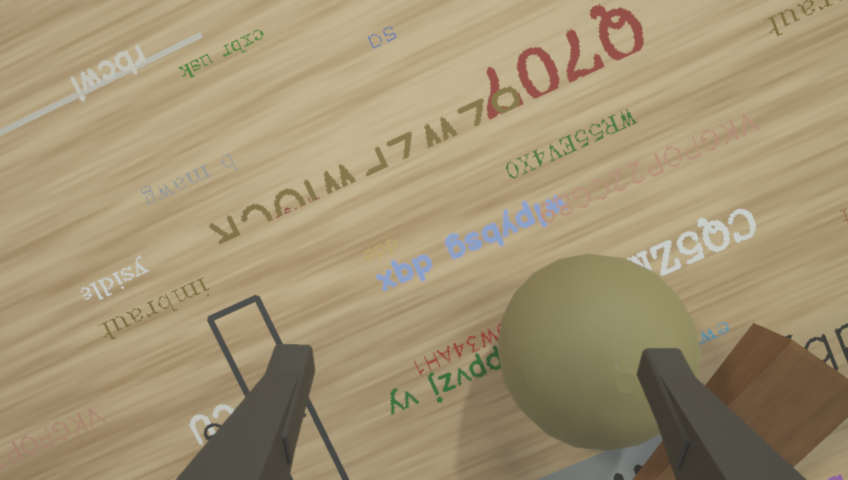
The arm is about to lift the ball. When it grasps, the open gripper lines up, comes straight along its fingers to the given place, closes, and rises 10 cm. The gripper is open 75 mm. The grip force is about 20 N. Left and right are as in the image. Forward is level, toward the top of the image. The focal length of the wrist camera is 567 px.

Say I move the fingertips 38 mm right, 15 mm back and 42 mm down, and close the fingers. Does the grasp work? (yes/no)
yes

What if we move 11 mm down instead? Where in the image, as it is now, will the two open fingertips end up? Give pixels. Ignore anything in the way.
(323, 345) and (623, 348)

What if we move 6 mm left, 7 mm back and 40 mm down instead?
(324, 340) and (572, 343)
